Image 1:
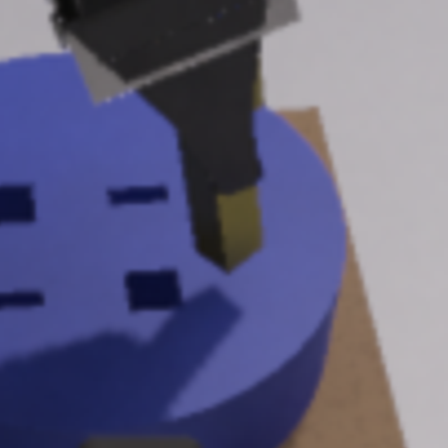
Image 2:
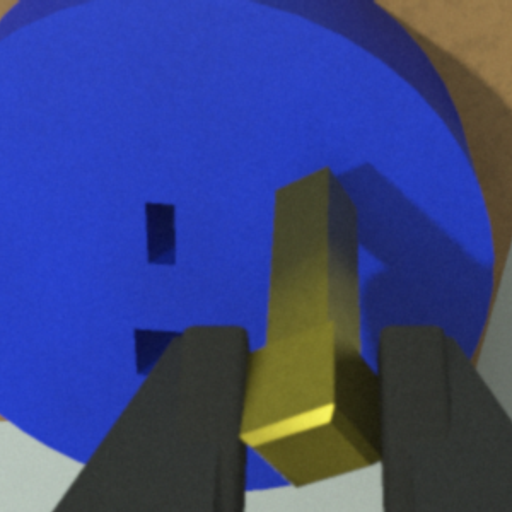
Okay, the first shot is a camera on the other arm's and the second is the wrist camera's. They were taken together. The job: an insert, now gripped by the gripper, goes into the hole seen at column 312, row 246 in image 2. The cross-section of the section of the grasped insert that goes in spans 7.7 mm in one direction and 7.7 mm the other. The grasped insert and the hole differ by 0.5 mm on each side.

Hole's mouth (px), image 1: [153, 290]
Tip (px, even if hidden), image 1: [229, 251]
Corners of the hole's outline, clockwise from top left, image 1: [122, 272], [177, 268], [184, 308], [129, 312]
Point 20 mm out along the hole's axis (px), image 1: [159, 194]
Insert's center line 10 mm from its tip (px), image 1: [223, 204]
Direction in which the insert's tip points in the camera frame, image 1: [0.20, 0.53, 0.82]
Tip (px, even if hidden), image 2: [316, 197]
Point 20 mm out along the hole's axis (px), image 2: [312, 331]
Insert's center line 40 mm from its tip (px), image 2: [312, 453]
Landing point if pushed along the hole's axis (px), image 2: [316, 171]
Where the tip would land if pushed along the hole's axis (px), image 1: [226, 282]

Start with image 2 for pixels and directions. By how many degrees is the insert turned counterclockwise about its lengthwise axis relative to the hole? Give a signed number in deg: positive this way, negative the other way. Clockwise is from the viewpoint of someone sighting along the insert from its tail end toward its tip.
35

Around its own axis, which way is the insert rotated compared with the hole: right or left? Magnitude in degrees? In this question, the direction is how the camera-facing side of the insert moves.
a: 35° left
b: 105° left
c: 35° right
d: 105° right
a

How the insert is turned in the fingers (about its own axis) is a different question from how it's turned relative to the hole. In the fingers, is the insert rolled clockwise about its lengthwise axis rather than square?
No

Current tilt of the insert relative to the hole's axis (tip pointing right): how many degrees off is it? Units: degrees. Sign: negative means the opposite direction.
1

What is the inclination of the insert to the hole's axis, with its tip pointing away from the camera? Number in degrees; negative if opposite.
-10

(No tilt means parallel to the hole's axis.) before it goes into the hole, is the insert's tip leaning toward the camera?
yes

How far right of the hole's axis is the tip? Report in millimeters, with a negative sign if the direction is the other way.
0.6

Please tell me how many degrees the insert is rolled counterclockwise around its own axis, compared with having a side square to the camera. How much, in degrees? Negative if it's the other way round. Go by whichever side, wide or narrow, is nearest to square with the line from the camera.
30

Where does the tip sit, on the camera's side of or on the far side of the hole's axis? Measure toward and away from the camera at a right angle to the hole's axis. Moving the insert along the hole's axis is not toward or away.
Camera's side

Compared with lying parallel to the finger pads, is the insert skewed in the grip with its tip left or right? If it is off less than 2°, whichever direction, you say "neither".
neither

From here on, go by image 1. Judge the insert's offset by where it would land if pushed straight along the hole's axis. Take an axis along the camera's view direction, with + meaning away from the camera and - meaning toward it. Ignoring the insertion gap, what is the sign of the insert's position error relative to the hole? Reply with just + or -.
+
